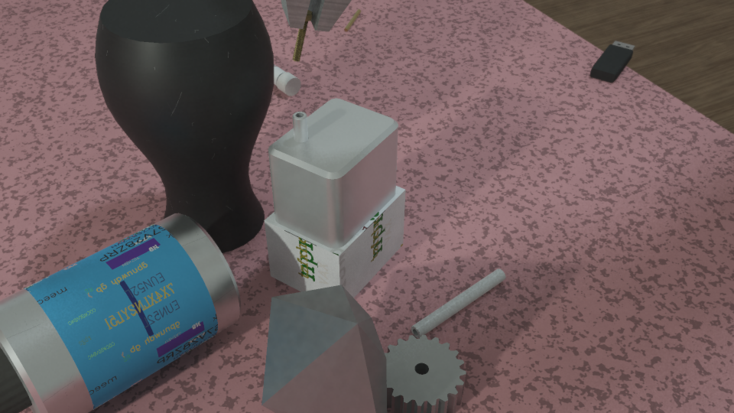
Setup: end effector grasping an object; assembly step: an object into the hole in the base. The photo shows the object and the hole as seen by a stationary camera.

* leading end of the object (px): (296, 59)
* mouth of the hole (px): (299, 115)
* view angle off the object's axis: 62.6°
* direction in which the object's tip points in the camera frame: [-0.24, 0.76, 0.60]
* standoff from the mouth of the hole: 26.0 mm
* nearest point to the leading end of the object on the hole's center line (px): (296, 59)
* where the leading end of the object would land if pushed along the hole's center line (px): (299, 115)
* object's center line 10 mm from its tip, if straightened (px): (294, 36)
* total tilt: 14.2°
